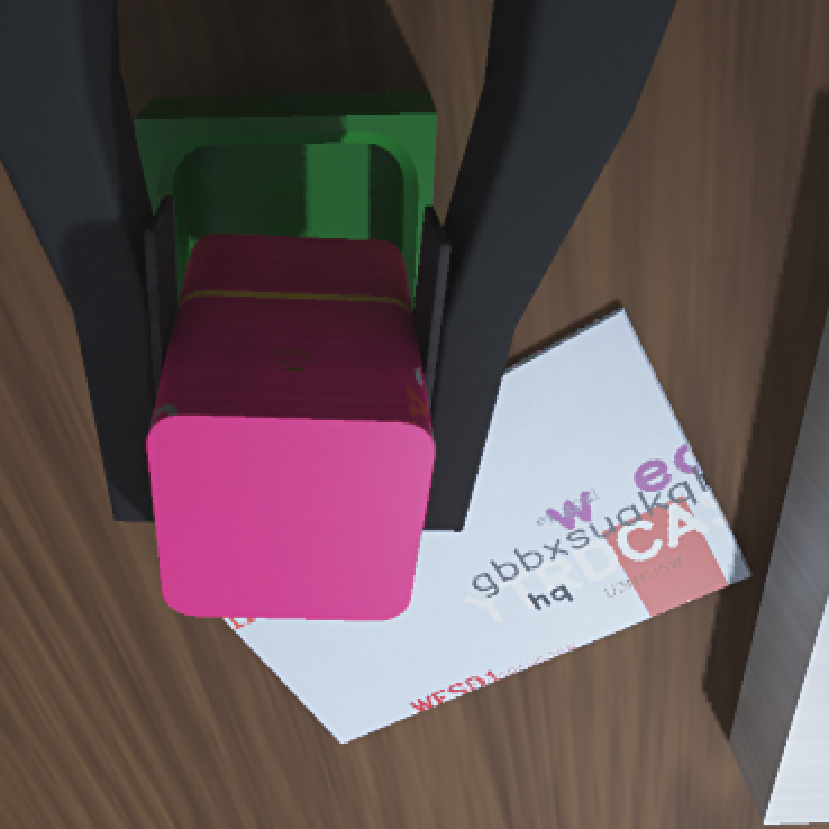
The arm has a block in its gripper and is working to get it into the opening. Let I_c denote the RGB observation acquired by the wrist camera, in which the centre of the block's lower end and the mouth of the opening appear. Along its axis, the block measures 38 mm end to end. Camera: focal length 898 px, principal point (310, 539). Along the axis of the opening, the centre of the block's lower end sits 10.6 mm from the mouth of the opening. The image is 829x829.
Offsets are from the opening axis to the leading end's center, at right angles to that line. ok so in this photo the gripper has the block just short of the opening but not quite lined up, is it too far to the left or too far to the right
too far to the right
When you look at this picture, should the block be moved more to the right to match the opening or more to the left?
left
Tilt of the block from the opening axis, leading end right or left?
Left
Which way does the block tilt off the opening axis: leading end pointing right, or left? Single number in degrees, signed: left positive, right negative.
+2.9
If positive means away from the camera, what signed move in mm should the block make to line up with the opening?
-5.1 mm
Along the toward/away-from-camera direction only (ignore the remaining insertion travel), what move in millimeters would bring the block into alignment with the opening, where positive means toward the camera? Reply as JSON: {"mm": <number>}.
{"mm": 5.1}
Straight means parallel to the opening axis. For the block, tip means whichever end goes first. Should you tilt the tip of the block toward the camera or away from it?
away
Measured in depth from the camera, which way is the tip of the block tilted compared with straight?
Toward the camera
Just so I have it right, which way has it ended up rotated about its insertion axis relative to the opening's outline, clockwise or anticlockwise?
Clockwise
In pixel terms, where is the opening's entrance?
(290, 266)
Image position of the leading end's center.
(295, 334)
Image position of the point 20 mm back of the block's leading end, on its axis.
(292, 422)
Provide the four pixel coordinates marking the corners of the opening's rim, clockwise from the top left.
(165, 149), (407, 144), (399, 368), (191, 369)
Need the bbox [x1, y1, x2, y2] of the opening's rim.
[165, 144, 407, 369]
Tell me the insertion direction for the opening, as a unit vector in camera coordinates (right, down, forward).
[0.04, -0.60, 0.80]
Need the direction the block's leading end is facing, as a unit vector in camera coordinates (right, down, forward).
[0.00, -0.68, 0.74]
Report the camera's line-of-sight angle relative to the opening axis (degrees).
20.0
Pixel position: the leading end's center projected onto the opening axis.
(285, 295)
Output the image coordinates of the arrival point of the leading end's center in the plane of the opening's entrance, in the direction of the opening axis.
(299, 303)
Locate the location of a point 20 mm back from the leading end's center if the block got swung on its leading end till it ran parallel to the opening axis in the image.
(286, 407)
